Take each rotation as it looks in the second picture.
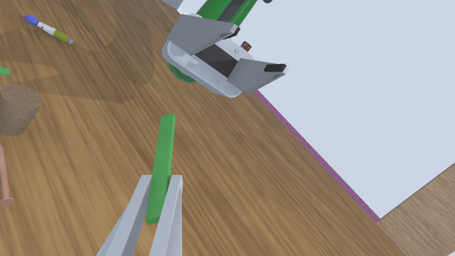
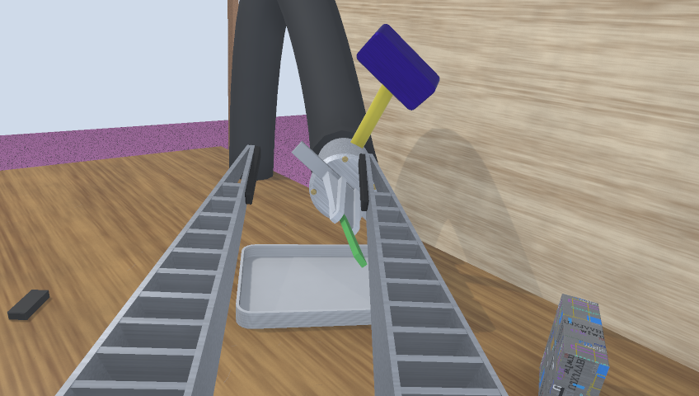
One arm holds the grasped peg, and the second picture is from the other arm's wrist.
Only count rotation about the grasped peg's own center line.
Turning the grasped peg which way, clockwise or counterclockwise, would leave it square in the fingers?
counterclockwise
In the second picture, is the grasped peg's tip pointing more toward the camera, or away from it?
toward
